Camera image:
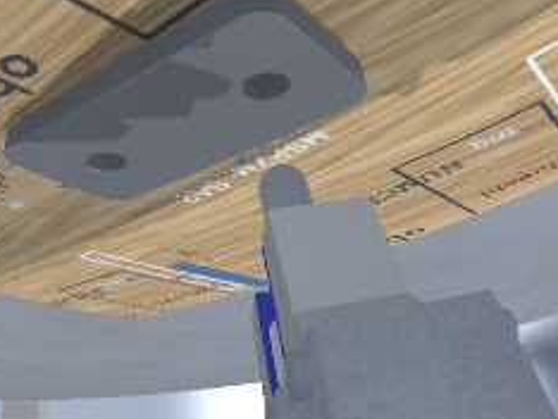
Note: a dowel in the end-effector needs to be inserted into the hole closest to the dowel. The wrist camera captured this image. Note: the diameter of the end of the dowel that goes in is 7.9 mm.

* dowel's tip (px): [278, 170]
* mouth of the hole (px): [265, 87]
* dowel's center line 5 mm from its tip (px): [284, 194]
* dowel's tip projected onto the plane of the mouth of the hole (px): [268, 91]
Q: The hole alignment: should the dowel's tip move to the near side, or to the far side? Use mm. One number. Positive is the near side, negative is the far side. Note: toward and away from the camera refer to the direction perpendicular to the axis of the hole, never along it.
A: 1.3
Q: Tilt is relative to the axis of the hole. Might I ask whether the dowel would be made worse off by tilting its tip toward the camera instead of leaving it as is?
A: No
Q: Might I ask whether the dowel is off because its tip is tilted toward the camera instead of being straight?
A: No
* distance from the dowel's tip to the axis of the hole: 1.4 mm
